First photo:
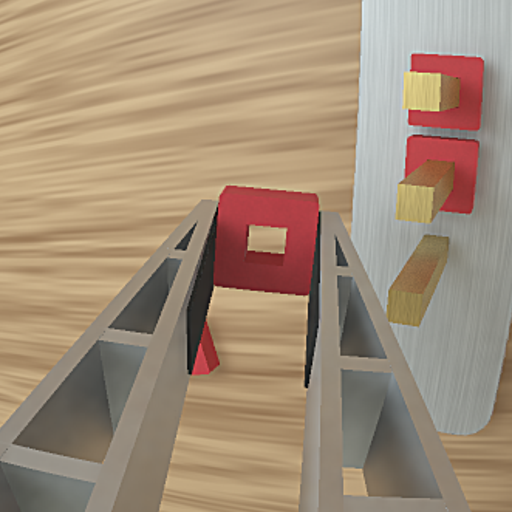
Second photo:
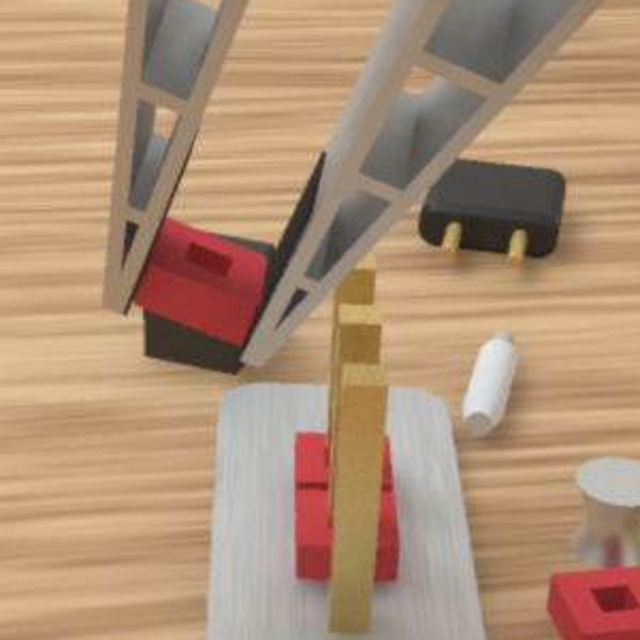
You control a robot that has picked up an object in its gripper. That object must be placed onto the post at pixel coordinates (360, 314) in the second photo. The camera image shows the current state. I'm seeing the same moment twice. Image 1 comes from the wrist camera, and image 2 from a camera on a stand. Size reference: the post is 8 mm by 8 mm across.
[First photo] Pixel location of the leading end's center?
(267, 234)
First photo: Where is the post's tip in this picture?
(414, 203)
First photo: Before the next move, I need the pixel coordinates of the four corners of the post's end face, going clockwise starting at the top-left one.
(397, 183), (433, 187), (430, 223), (395, 219)
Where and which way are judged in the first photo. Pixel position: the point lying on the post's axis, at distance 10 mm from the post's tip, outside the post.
(406, 212)
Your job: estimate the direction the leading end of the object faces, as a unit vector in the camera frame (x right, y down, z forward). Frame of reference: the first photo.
[0.09, -0.21, 0.97]
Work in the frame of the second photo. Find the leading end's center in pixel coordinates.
(193, 300)
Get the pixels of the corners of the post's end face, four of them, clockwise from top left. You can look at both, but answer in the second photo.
(338, 304), (380, 305), (382, 324), (340, 322)
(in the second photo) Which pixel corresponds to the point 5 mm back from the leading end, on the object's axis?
(202, 277)
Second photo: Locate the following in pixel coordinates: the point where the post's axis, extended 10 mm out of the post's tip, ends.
(363, 265)
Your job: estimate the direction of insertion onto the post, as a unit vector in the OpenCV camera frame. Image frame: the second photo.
[-0.05, 0.80, 0.59]
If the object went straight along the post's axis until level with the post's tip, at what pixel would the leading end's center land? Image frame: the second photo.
(193, 331)
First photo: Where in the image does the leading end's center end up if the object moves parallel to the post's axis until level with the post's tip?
(278, 228)
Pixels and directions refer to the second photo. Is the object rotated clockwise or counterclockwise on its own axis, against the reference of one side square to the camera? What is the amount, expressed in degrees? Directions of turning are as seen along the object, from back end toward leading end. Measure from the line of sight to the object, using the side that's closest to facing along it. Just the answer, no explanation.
Counterclockwise, 4°
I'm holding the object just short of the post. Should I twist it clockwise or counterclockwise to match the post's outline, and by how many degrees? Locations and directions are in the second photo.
Counterclockwise, 3 degrees.
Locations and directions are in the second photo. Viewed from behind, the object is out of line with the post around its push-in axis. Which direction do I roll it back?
Counterclockwise
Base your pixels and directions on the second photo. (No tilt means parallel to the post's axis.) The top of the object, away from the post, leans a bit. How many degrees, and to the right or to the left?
20° to the right
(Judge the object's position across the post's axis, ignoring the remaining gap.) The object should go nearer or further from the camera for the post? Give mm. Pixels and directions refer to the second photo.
Further, 10 mm.
